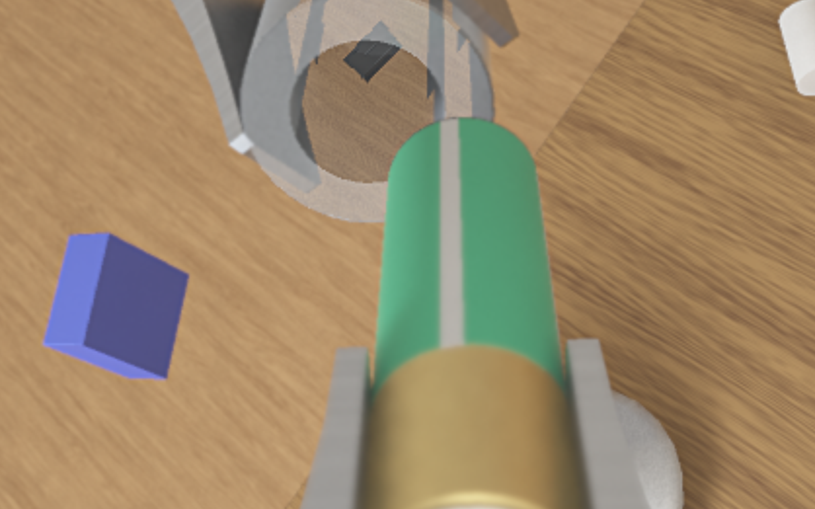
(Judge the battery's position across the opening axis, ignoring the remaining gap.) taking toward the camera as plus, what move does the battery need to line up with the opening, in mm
+3.0 mm

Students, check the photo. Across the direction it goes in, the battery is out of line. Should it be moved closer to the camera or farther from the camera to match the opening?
Closer

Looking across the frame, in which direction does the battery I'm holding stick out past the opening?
To the right.
